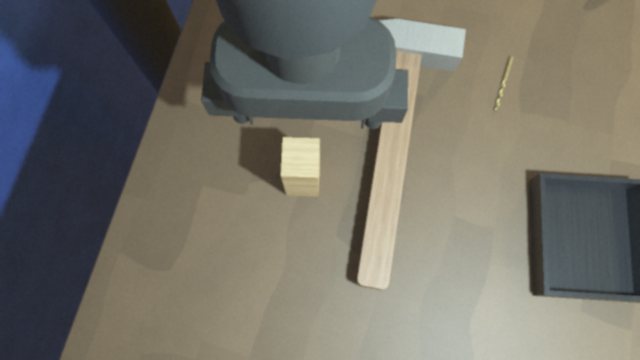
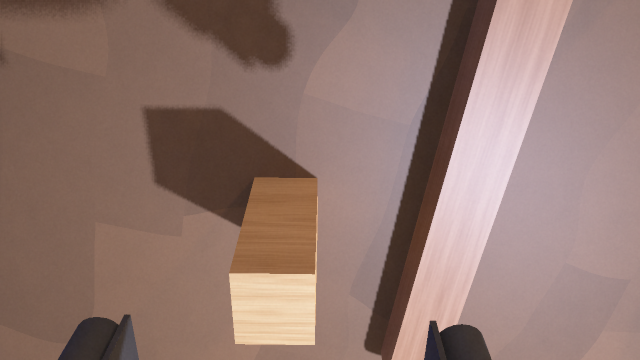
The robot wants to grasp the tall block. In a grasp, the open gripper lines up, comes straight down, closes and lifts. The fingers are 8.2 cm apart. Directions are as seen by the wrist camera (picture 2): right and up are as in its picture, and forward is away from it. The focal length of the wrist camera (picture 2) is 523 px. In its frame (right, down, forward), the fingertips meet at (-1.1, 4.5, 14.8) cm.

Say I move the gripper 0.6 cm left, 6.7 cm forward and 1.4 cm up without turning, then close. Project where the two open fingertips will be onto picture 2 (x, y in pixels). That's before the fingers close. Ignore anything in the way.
(178, 253) and (378, 257)

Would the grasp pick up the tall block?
Yes.

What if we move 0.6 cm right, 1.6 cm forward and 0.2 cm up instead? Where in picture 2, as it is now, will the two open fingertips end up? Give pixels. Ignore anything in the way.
(172, 314) and (433, 319)

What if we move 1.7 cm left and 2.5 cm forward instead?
(110, 314) and (359, 319)

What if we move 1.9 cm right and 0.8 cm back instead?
(194, 346) and (502, 352)

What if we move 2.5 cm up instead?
(135, 246) and (426, 252)

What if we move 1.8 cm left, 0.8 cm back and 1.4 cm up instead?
(57, 295) and (365, 301)

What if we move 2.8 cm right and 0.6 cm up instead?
(234, 314) and (525, 320)
